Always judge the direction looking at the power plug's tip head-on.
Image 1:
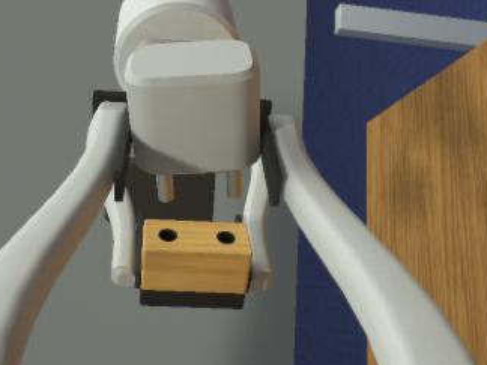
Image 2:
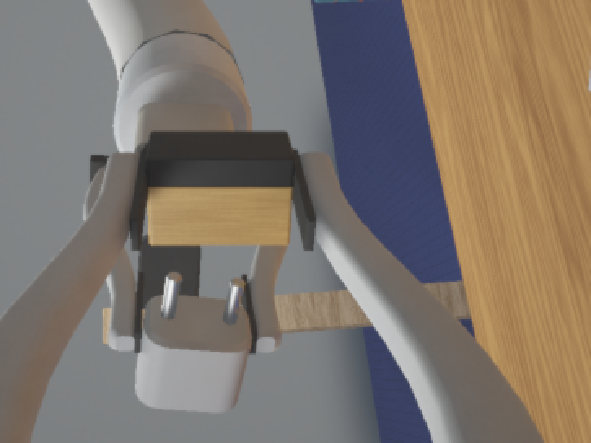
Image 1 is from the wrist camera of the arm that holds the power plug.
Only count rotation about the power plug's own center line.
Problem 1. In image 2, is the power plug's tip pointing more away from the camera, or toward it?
Toward
